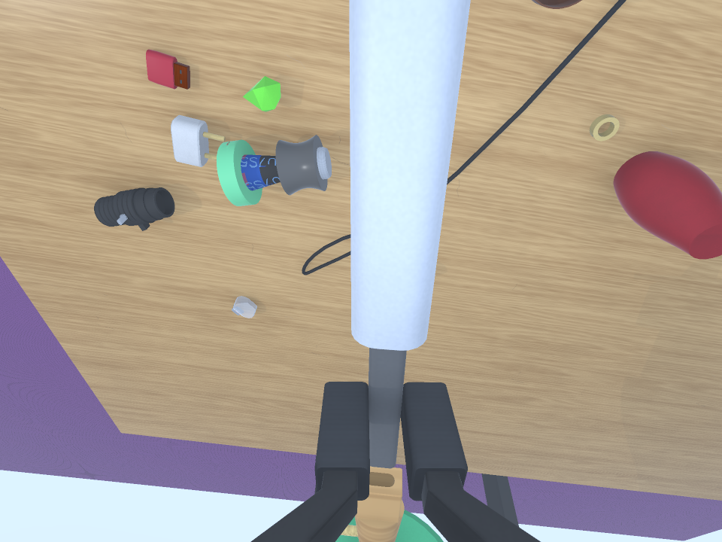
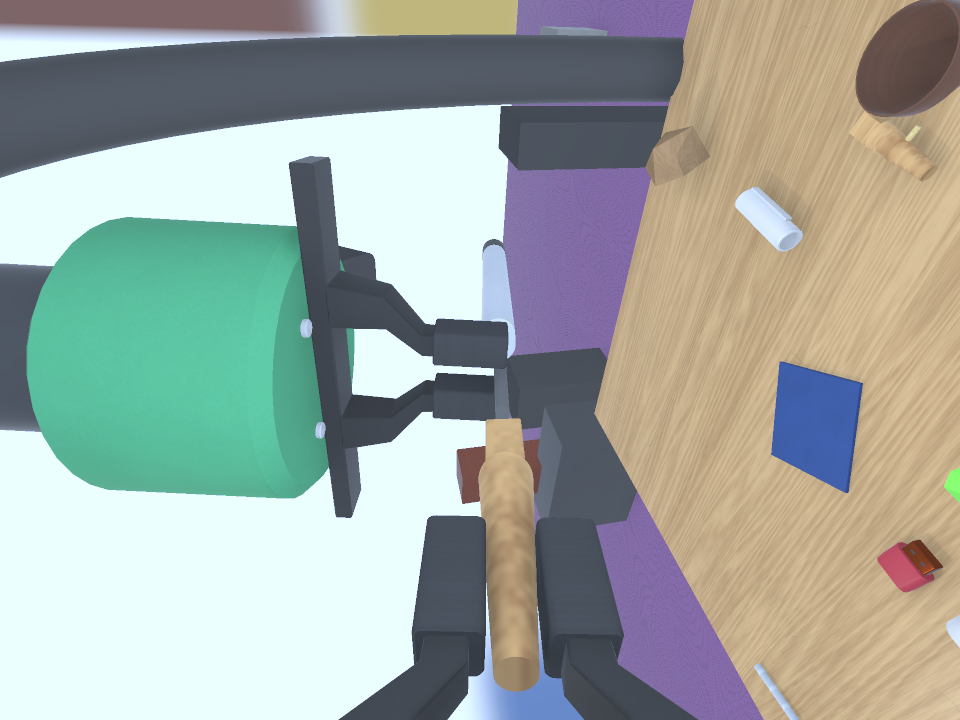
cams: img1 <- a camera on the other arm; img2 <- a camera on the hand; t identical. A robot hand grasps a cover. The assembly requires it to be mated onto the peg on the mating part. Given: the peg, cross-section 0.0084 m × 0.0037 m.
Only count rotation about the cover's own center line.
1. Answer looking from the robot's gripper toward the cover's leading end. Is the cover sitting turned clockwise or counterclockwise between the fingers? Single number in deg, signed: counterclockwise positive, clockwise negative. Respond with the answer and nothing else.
3.9
